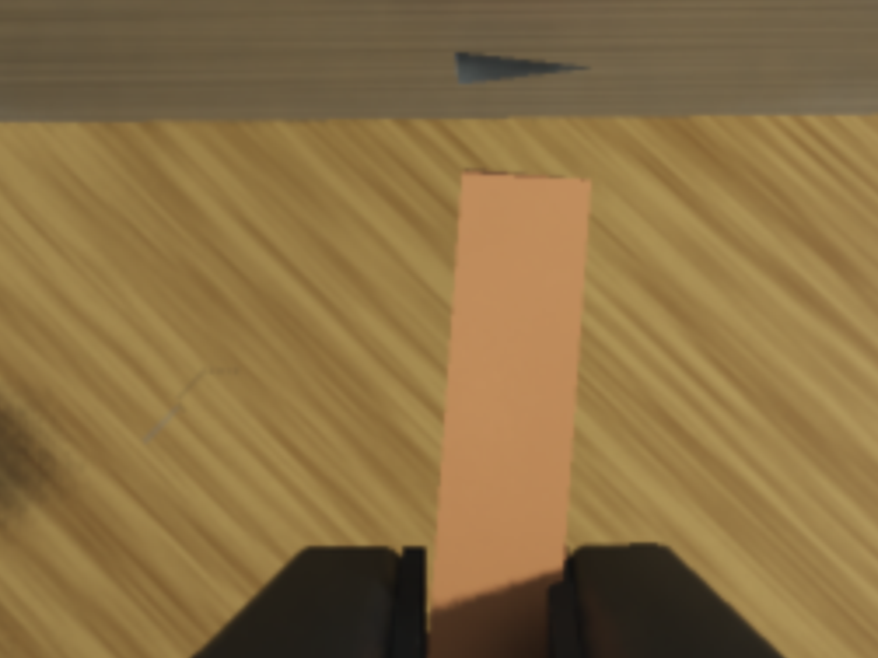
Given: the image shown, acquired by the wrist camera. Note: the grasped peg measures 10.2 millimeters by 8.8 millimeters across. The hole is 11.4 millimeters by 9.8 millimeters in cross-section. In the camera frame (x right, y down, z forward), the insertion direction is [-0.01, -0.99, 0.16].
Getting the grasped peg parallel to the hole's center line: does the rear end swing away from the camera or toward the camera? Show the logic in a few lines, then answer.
If it were straight, the grasped peg would be seen about 83° from end-on
It's seen about 92° from end-on
Its rear end leans 92 - 83 = 9° away from the camera, so its tip points toward the camera
So: toward
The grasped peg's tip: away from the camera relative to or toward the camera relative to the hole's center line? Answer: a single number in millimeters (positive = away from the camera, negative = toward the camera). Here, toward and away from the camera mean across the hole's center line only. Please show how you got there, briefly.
Tip at [506, 173], hole at [502, 68]
Gap along the axis ≈ 7.5 mm
Pushed straight in, it lands at [505, 68]
Its miss has a component of 0.6 px toward the camera
Scale that way ≈ 2.91 px/mm
Offset = 0.6 / 2.91 = 0.2 mm
So: -0.2
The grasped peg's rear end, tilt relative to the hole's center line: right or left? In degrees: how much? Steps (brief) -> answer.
Tip at [506, 173]
30 mm back along its center line: [475, 606]
If it were straight, that would be at [511, 630]
The difference has a component of 37.2 px left
At about 14.86 px/mm, that's 37.2 / 14.86 = 2.5 mm
Its rear end leans asin(2.5 / 30) = 5° that way, so its tip points right
So: 5 deg left
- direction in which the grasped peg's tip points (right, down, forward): [0.07, -1.00, 0.01]
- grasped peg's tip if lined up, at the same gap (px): [504, 174]
